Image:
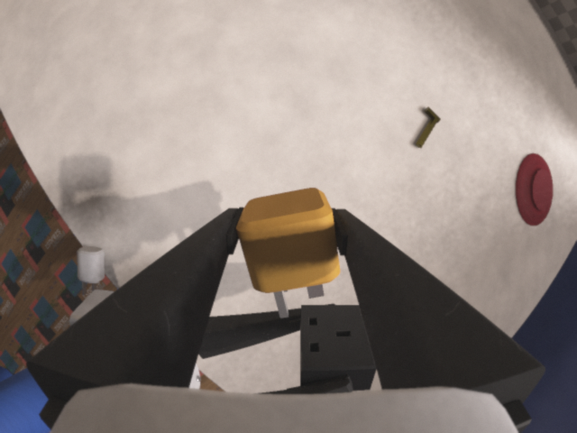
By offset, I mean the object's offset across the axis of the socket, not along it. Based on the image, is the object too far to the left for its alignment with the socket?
Yes
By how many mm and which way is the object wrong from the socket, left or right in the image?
17.0 mm left
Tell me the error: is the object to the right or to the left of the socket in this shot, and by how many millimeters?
To the left, 17.0 millimeters
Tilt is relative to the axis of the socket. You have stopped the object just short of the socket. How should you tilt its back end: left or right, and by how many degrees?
Right, 11.3°
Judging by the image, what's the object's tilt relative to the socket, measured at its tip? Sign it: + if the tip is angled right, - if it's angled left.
11.3°
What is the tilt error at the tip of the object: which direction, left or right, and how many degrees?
Right, 11.3°
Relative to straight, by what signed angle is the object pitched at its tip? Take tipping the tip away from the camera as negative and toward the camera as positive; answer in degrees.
-2.0°
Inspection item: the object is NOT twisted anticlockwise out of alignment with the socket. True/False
False
